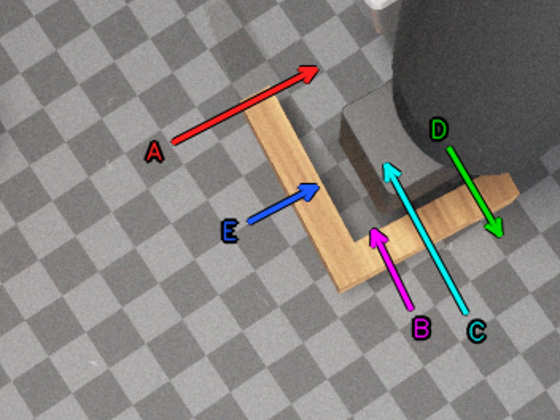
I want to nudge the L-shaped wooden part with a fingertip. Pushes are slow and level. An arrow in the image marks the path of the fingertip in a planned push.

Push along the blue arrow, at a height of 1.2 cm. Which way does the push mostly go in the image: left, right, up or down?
right

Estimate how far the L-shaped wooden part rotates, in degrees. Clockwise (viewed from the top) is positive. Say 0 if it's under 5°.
8
